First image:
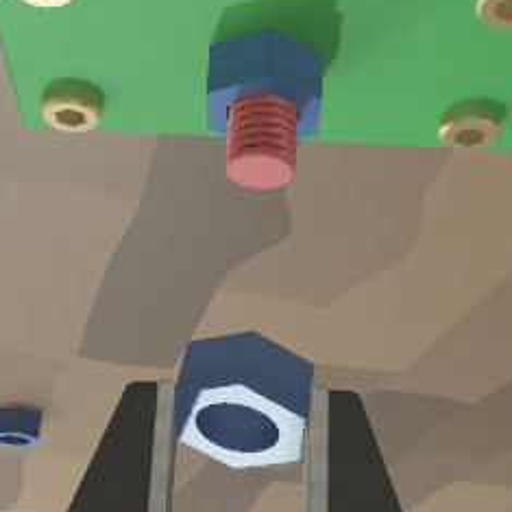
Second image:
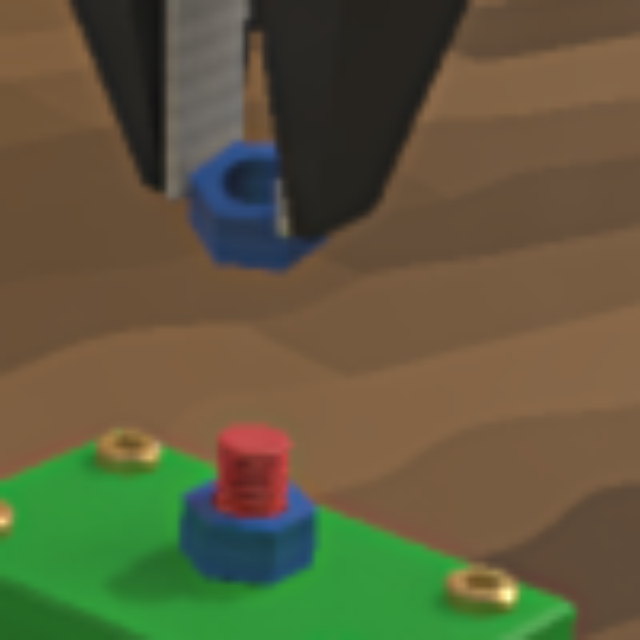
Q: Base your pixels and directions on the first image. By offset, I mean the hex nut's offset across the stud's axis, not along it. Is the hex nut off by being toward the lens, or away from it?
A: Toward the lens, 1 mm.
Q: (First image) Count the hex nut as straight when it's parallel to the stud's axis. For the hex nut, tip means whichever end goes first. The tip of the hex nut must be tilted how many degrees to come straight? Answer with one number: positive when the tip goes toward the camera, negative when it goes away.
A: +15°
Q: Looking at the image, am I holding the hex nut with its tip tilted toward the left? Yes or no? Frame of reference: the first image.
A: No
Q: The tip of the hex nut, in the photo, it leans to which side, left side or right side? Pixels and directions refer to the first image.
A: right
